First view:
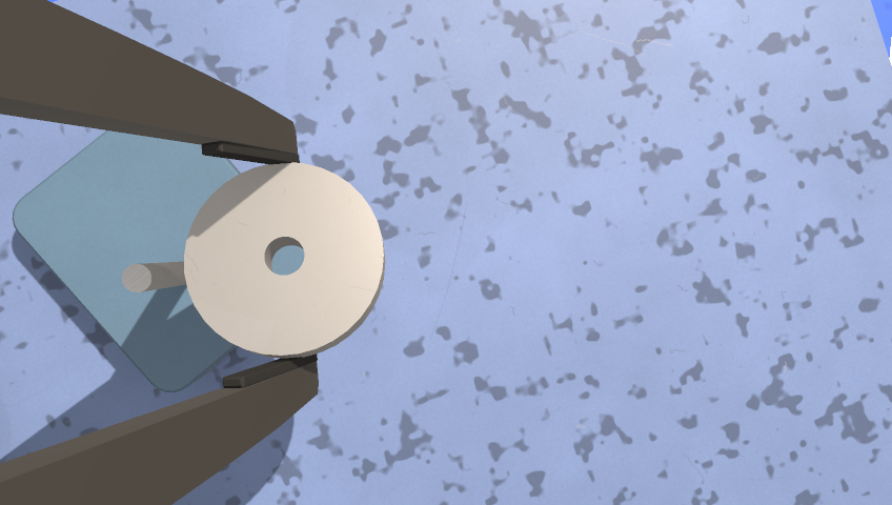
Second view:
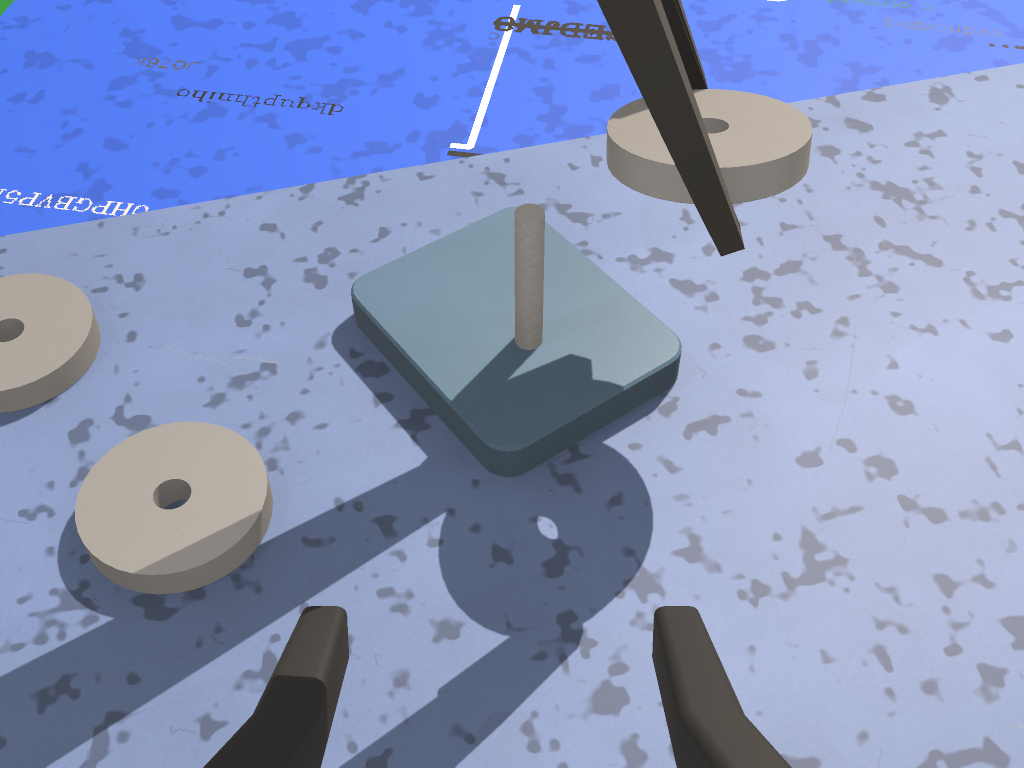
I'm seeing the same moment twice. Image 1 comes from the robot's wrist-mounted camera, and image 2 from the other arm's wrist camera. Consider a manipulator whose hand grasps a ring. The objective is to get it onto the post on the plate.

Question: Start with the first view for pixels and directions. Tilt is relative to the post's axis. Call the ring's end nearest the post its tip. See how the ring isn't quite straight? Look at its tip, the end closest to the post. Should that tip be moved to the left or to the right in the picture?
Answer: Left
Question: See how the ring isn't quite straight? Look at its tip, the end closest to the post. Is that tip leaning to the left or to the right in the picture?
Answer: Right
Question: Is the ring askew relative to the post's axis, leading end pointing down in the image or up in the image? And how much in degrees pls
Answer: down, 13 degrees
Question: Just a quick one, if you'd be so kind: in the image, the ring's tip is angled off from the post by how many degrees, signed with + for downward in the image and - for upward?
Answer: +13°
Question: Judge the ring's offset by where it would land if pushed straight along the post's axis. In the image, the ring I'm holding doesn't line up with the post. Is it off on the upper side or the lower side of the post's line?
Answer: upper
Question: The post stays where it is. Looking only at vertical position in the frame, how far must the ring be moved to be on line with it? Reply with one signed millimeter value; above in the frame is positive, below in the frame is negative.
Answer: -3 mm
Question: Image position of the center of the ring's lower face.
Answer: [290, 263]
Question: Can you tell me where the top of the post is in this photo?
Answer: [136, 278]
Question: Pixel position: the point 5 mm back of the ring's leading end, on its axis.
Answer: [286, 258]
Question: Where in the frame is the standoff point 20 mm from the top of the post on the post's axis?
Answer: [105, 281]
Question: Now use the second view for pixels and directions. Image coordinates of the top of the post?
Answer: [529, 213]
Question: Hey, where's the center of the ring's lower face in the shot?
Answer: [706, 161]
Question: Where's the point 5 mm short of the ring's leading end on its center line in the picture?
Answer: [707, 138]
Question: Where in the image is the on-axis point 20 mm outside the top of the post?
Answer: [530, 136]
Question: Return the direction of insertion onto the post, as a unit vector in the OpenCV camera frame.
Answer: [0.01, 0.67, 0.75]
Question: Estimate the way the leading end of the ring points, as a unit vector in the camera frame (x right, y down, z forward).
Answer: [0.04, 0.82, 0.57]
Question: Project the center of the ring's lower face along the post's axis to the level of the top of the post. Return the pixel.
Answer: [699, 209]
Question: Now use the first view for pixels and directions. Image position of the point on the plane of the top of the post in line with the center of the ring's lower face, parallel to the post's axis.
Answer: [297, 262]
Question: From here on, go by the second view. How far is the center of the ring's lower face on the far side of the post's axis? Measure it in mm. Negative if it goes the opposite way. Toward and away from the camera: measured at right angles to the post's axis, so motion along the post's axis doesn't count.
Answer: 5
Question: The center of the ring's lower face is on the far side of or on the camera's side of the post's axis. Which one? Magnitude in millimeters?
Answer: far side, 5 mm
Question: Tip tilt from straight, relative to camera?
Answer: 13° toward the camera.
